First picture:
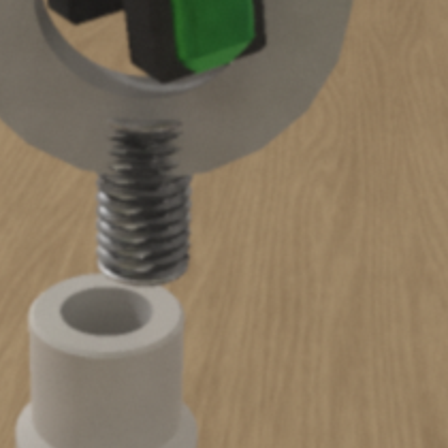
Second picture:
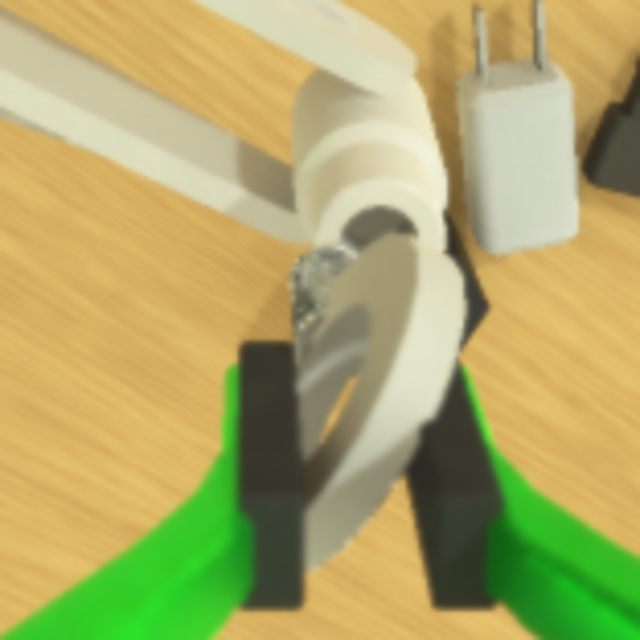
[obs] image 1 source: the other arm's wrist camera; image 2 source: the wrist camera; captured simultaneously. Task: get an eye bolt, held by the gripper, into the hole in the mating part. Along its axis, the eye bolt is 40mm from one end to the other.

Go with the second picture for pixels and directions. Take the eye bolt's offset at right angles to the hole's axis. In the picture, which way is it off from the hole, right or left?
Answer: left
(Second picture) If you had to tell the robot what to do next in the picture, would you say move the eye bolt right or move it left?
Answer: I'd say move it right.
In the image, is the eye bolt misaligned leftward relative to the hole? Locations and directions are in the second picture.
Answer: Yes
